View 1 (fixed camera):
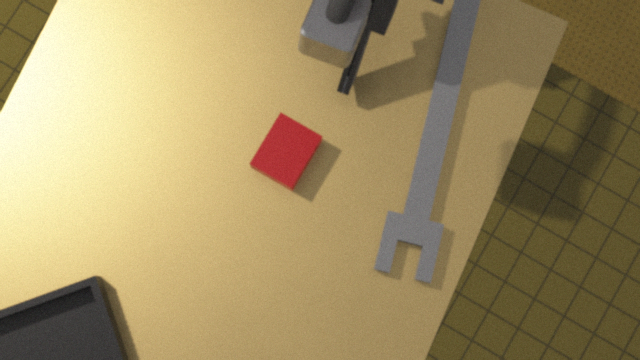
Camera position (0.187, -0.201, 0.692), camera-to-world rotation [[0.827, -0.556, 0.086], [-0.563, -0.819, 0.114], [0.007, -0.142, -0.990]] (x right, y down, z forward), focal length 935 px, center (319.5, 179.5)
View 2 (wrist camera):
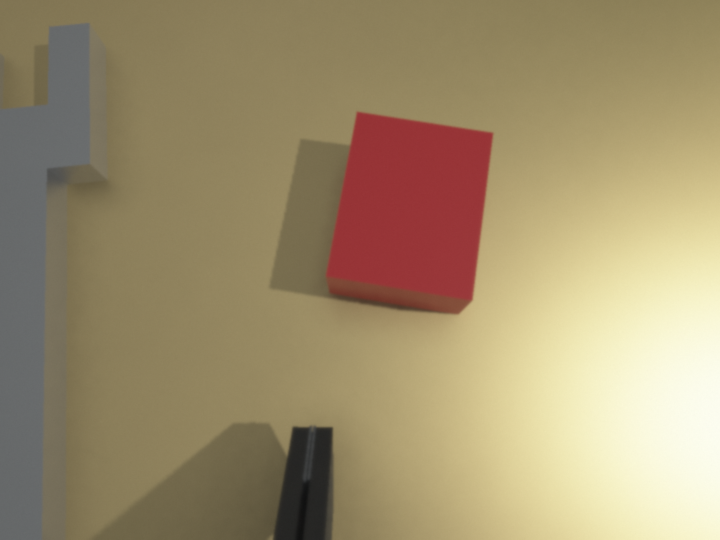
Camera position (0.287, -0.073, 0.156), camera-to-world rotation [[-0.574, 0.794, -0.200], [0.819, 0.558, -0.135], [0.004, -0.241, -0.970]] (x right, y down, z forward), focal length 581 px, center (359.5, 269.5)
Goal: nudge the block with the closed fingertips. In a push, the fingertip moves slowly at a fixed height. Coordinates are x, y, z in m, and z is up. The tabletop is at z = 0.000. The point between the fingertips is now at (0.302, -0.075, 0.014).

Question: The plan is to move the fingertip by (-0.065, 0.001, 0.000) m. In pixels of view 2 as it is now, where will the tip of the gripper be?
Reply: (467, 249)

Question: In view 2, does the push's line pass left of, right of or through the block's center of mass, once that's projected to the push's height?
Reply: Right of it

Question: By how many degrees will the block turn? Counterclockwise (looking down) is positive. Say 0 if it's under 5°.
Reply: 35

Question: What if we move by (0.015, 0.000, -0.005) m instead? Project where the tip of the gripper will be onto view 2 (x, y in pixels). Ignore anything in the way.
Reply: (278, 518)

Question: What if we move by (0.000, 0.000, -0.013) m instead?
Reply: (317, 461)
